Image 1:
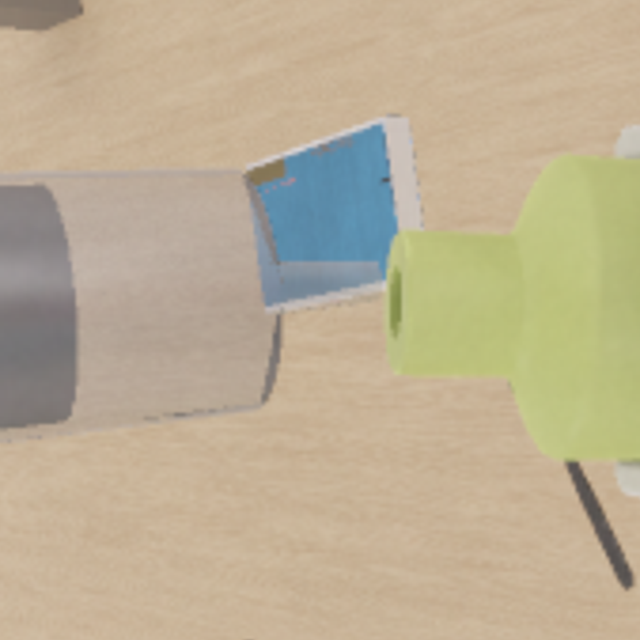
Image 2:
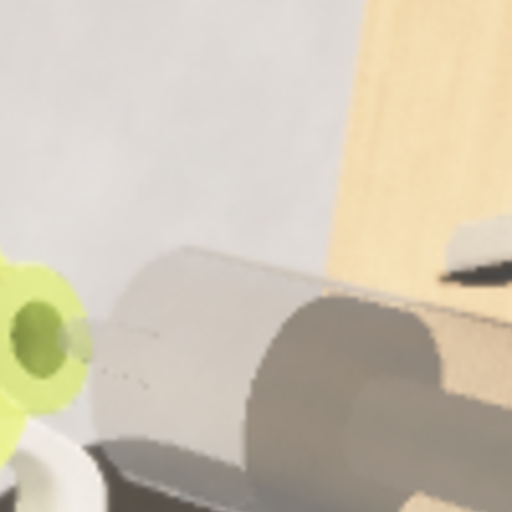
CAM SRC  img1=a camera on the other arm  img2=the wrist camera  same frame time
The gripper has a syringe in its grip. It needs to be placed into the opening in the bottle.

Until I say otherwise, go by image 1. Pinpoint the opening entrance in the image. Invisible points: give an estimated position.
(395, 302)
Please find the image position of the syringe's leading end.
(374, 280)
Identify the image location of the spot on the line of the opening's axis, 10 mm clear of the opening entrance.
(286, 299)
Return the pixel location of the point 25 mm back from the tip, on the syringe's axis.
(90, 301)
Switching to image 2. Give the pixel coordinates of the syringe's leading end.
(74, 336)
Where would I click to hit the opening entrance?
(40, 339)
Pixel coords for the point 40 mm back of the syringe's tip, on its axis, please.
(437, 443)
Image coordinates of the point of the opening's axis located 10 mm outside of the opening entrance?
(123, 331)
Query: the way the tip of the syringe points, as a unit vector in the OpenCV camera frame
[-0.83, -0.26, 0.49]
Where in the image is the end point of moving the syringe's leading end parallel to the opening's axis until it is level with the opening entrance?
(56, 338)
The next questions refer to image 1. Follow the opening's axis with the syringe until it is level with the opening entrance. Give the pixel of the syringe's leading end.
(397, 281)
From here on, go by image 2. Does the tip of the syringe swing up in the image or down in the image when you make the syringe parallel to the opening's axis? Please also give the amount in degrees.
Down, 16 degrees
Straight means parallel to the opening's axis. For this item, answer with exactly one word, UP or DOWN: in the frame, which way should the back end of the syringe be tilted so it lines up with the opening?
UP
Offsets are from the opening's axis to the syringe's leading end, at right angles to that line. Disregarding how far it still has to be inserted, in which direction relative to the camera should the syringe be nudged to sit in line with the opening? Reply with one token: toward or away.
toward
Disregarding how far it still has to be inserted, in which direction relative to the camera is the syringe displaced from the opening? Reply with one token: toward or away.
away
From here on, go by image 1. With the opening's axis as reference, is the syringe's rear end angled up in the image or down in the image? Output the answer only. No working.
Down
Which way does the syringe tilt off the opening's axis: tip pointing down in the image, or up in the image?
Up
